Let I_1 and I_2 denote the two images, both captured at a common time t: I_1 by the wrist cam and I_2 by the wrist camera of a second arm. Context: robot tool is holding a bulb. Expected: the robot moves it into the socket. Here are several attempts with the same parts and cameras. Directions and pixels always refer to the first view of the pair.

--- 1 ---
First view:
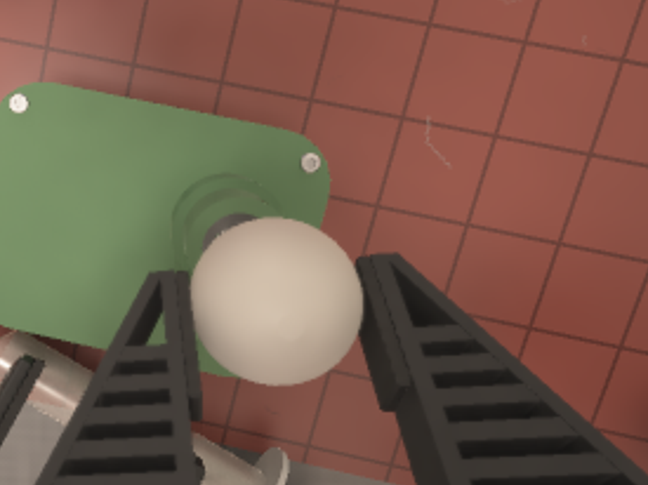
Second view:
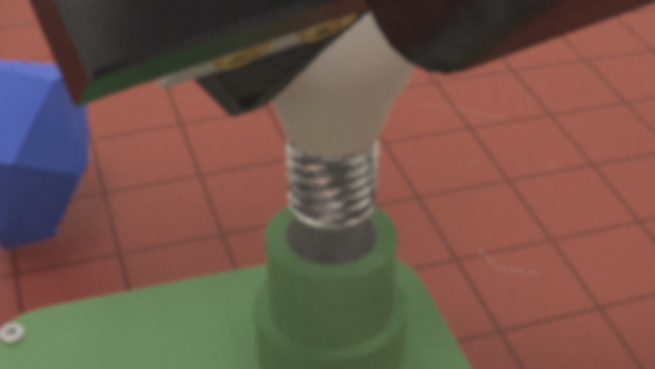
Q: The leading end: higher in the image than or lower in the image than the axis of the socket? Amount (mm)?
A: 0 mm

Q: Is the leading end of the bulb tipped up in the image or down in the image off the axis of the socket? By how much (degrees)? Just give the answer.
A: 0°
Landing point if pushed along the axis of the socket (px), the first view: [239, 249]

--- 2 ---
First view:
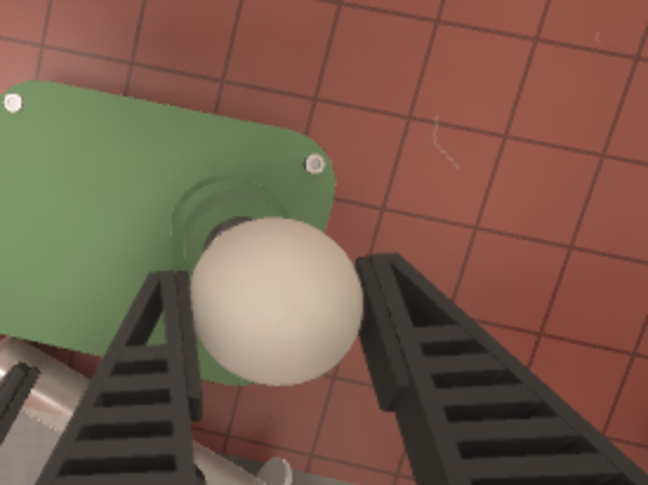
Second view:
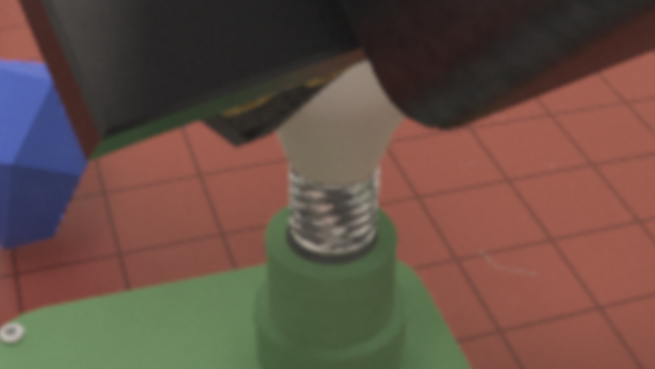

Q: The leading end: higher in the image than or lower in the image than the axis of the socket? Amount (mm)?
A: 0 mm

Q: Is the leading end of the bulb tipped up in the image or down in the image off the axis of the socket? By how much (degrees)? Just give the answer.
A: 0°
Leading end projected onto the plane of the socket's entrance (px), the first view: [242, 254]

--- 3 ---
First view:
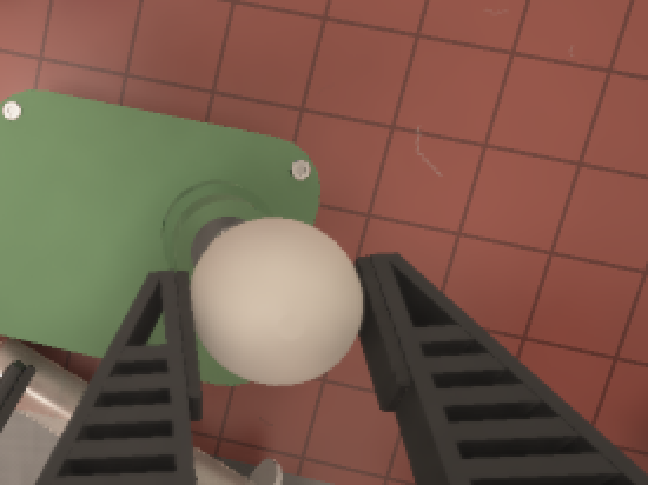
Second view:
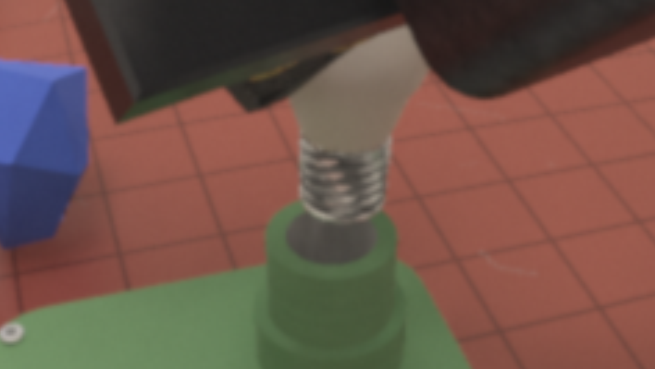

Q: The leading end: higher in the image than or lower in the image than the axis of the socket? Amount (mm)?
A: 0 mm

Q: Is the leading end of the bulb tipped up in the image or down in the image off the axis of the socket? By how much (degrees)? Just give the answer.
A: 2° up
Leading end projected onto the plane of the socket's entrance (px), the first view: [239, 250]

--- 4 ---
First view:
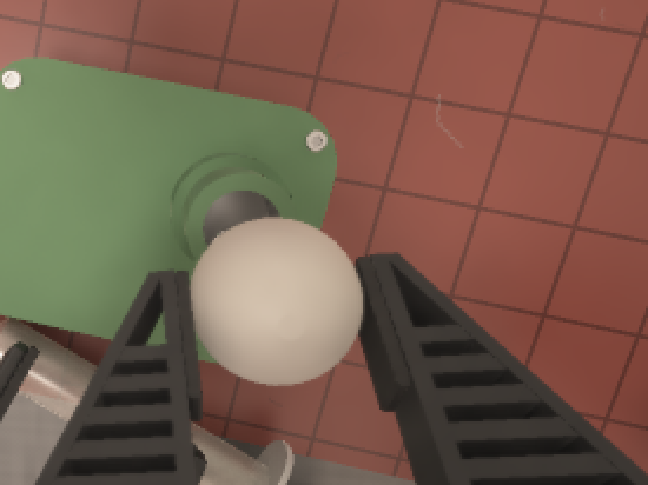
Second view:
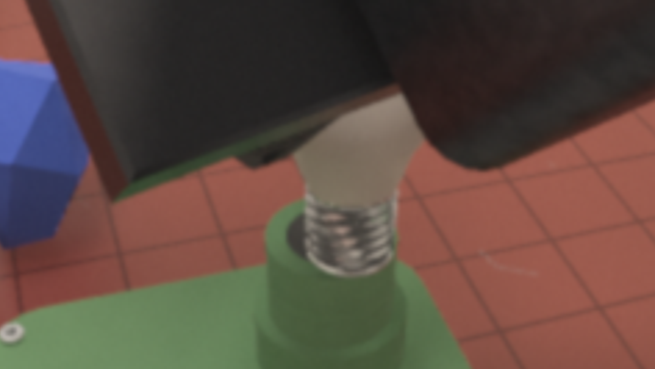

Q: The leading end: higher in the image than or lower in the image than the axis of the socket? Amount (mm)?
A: 5 mm lower

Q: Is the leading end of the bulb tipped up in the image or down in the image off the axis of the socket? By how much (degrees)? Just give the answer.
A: 0°
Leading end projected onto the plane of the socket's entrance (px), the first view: [243, 255]
